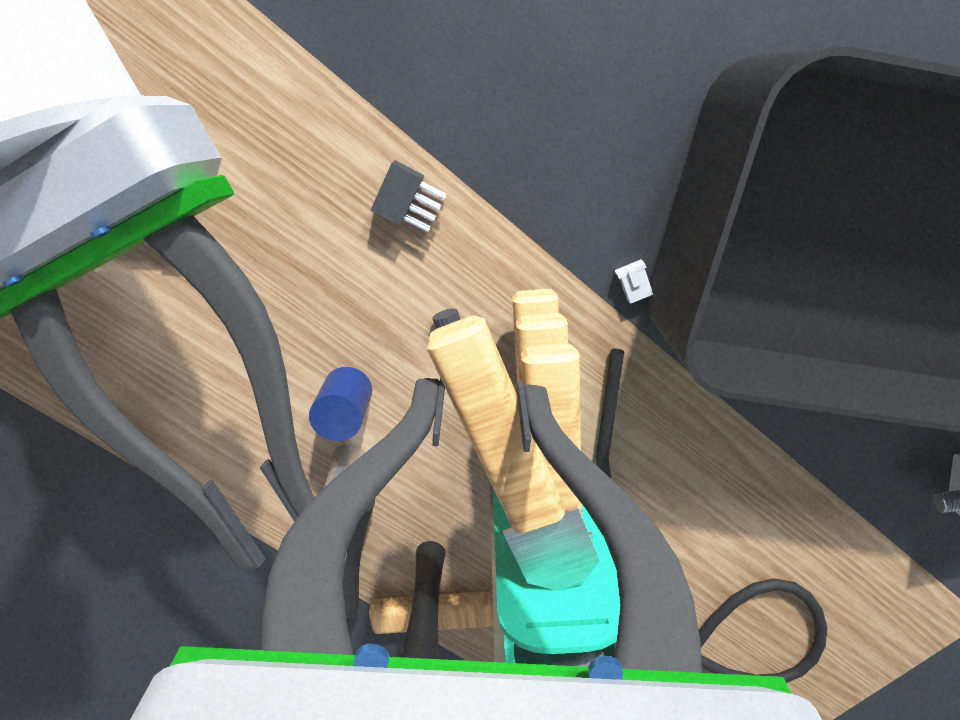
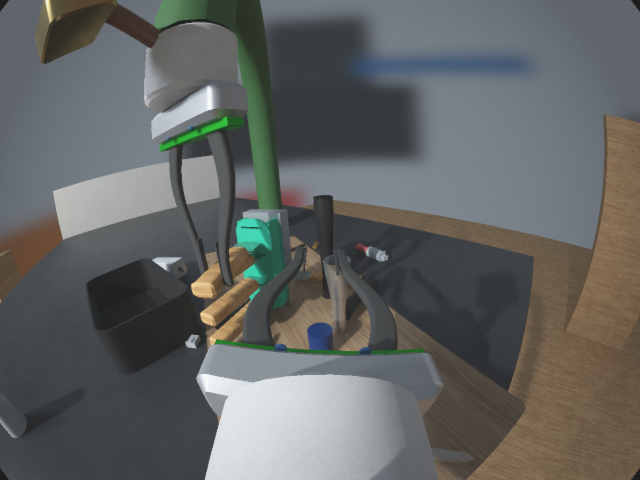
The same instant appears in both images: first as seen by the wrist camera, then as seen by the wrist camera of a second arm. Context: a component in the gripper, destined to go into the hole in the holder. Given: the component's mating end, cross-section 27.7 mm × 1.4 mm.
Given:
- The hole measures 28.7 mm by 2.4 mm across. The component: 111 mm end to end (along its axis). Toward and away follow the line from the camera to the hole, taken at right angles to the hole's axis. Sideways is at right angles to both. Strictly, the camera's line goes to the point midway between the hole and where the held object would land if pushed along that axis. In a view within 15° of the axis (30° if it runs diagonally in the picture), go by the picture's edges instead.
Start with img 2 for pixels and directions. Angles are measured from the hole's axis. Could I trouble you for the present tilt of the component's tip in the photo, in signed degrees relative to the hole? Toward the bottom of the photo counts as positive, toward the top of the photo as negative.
-7°

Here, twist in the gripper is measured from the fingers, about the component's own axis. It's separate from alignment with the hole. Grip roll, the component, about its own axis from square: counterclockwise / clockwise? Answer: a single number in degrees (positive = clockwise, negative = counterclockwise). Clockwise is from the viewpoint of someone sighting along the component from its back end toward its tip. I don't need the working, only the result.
0

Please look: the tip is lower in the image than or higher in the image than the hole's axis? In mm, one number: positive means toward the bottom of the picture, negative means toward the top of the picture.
13

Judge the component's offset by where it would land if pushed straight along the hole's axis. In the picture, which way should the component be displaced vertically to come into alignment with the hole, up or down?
Up

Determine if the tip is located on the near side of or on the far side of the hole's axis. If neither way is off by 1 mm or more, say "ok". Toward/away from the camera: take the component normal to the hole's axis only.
Far side

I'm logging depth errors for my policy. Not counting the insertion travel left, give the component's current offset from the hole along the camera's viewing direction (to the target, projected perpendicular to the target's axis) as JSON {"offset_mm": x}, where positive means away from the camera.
{"offset_mm": 9}

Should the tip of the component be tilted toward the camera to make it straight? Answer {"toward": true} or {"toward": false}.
{"toward": true}

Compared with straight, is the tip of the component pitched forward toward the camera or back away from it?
The tip is pitched back away from the camera.
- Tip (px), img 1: (570, 586)
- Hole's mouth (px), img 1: (567, 623)
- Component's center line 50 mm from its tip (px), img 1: (523, 482)
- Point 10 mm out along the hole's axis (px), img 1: (566, 601)
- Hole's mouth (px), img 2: (251, 228)
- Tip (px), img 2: (249, 241)
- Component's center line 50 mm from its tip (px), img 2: (233, 259)
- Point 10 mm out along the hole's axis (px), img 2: (245, 230)
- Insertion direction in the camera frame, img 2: [0.35, -0.32, 0.88]
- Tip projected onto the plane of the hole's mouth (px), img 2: (250, 241)
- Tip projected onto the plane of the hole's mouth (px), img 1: (570, 589)

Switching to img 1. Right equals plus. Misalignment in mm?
1 mm

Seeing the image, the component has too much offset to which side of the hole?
The right

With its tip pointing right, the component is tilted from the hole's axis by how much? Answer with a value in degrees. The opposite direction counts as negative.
17
